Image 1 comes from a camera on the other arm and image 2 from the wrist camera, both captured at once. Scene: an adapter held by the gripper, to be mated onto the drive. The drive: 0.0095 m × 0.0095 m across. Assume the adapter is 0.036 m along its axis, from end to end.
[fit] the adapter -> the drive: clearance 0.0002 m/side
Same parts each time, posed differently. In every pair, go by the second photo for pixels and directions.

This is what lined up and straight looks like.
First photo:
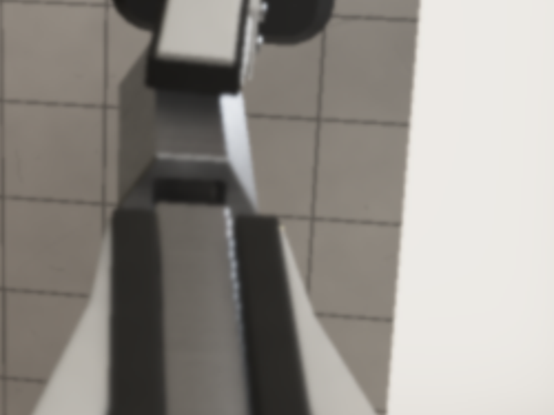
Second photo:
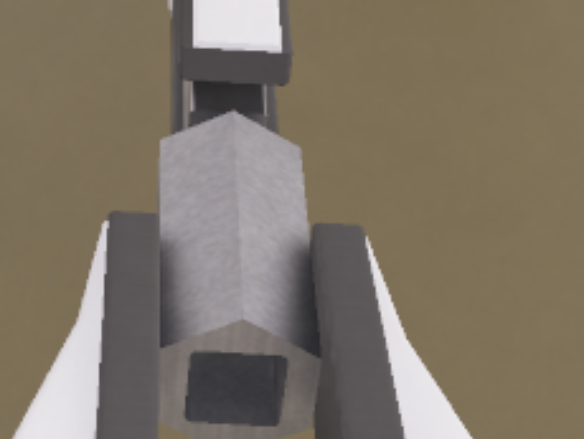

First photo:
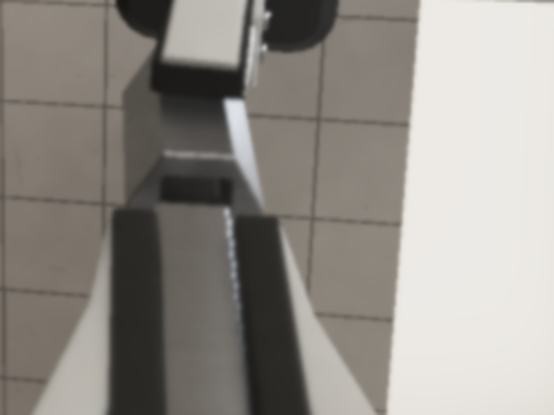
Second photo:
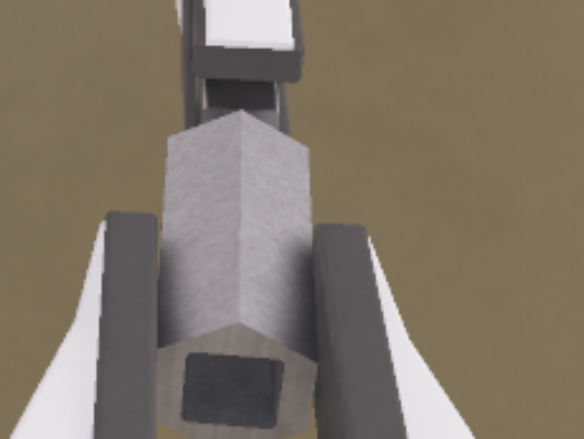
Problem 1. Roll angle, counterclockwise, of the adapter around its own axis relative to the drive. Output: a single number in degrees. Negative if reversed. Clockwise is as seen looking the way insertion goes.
0
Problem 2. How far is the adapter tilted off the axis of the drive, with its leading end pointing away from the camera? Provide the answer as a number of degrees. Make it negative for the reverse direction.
0
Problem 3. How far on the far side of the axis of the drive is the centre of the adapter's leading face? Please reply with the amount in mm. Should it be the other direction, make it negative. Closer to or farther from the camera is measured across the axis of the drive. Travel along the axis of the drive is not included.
-1
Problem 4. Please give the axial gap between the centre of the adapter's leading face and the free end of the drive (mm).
8

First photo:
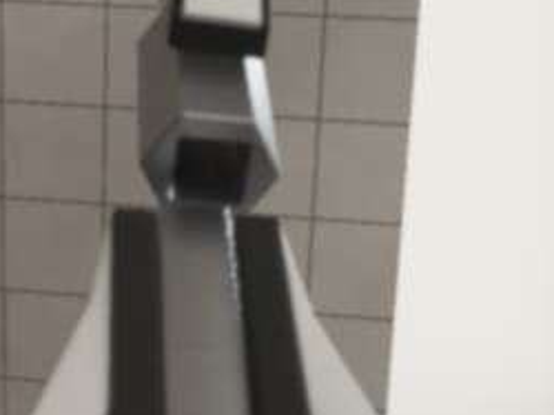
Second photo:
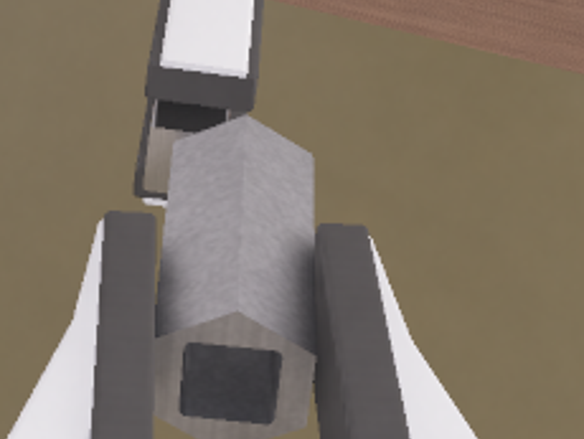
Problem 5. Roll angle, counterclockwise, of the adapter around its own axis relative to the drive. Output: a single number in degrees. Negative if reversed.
+3
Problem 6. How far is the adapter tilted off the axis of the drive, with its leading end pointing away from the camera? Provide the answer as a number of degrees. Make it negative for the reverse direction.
0
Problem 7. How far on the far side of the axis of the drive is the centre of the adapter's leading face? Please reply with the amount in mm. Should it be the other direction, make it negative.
-2
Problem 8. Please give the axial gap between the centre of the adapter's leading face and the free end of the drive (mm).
5
